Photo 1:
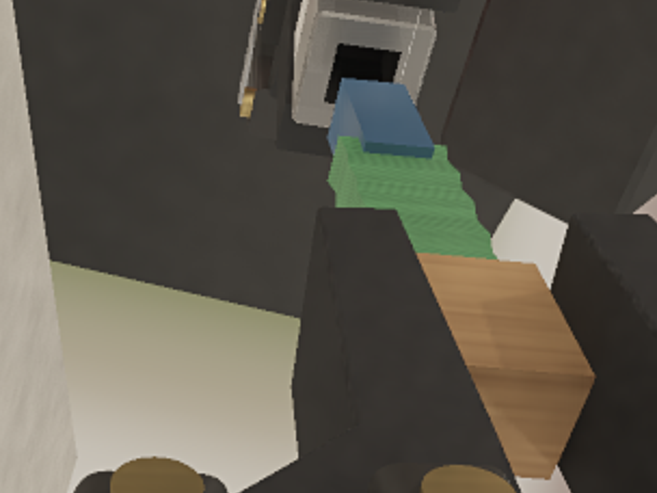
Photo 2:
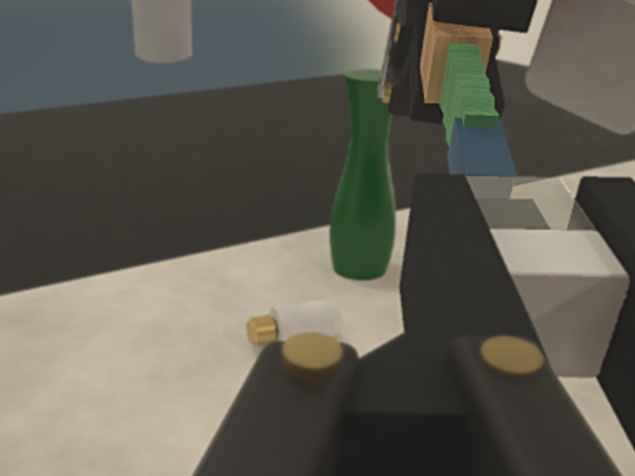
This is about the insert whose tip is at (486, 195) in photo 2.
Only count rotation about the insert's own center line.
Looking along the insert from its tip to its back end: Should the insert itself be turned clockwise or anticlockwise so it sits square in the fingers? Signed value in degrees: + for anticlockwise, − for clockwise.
-4
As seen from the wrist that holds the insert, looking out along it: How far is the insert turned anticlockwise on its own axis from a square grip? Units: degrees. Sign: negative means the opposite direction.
-4
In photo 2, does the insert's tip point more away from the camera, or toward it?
Toward
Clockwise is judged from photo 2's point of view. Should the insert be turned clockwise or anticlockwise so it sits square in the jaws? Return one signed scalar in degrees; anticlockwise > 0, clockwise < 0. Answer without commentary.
-4
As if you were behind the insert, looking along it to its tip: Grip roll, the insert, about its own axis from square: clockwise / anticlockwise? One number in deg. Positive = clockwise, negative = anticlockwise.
4
